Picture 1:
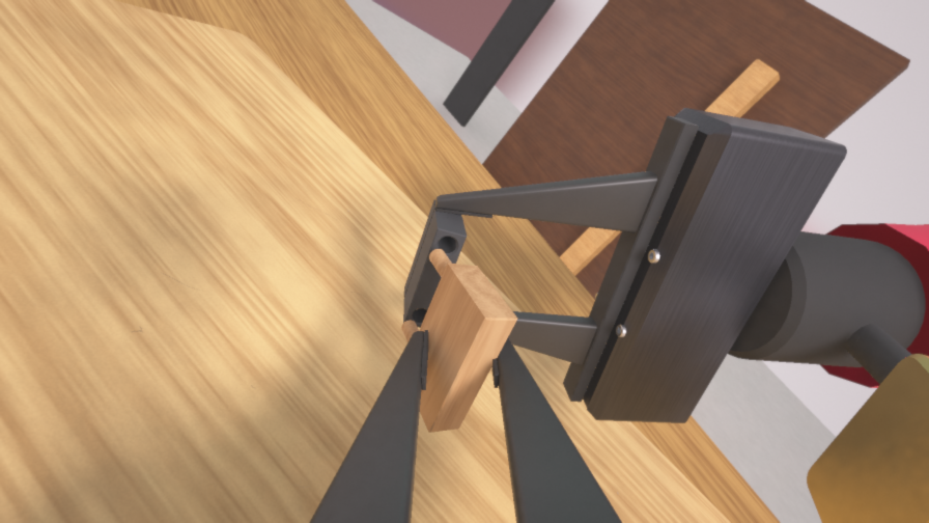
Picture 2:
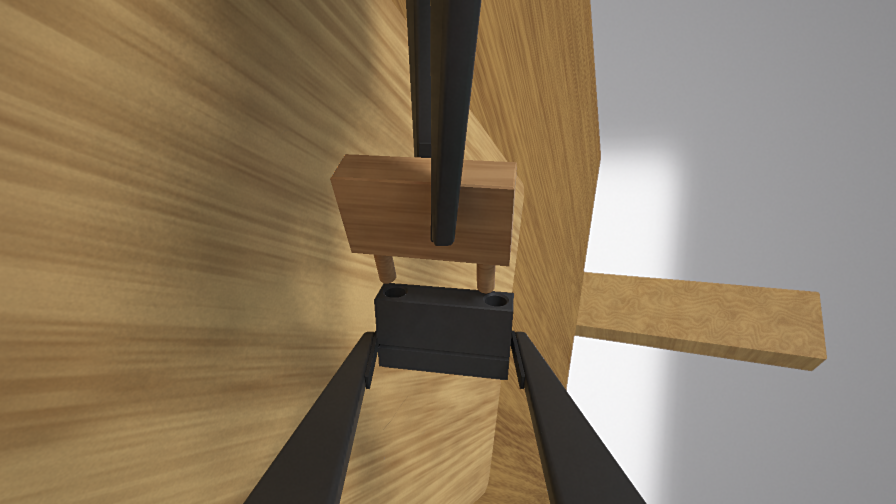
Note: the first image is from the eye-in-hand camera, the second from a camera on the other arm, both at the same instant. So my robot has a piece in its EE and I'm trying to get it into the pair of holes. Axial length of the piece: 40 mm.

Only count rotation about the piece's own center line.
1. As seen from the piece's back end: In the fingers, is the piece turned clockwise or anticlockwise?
clockwise
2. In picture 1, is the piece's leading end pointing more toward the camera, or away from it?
away
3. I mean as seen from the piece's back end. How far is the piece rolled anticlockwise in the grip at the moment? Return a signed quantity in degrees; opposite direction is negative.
-24
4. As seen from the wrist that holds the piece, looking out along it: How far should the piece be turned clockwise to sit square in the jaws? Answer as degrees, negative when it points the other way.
-24
